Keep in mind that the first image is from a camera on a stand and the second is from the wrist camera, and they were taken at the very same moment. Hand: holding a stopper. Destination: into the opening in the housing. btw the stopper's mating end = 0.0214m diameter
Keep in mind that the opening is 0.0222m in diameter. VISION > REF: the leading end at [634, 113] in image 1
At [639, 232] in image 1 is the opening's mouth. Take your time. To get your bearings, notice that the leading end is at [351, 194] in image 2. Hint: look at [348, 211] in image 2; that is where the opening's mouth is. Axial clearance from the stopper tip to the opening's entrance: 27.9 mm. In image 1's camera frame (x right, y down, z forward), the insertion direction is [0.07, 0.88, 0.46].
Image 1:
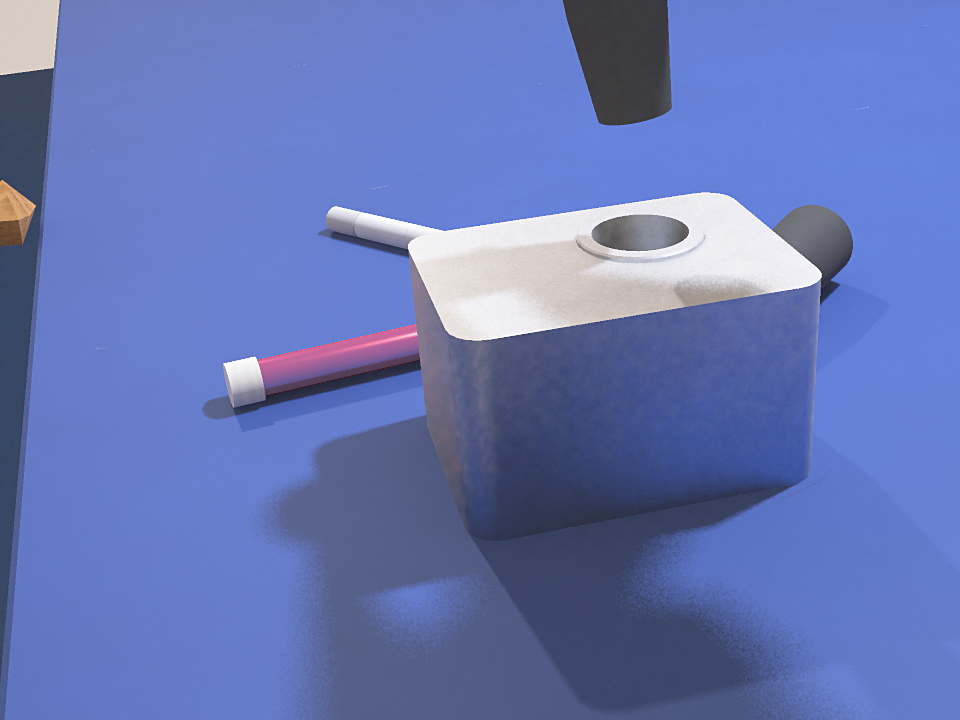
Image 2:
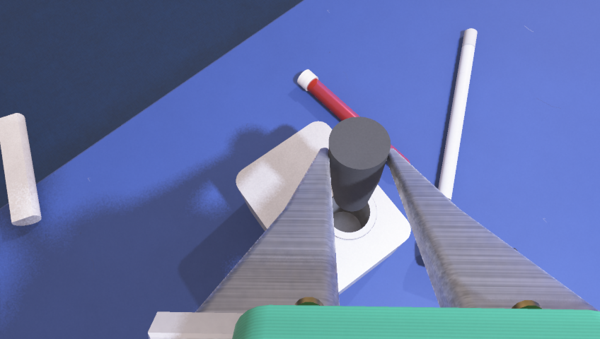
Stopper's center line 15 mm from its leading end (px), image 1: [623, 45]
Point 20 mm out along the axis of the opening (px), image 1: [638, 147]
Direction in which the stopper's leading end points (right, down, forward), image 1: [0.22, 0.89, 0.40]
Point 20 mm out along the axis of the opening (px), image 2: [351, 200]
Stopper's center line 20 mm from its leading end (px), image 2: [354, 174]
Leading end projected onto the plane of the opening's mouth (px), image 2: [347, 210]
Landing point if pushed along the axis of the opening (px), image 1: [636, 232]
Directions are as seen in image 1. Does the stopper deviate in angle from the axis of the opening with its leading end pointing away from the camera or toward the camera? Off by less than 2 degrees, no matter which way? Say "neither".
Toward
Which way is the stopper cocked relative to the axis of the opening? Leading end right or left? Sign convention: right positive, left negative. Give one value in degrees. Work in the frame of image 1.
9
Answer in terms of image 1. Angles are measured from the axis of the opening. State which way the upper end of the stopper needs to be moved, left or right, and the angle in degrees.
Right, 9 degrees
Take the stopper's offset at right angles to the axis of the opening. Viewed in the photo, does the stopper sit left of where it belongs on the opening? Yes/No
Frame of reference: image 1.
Yes
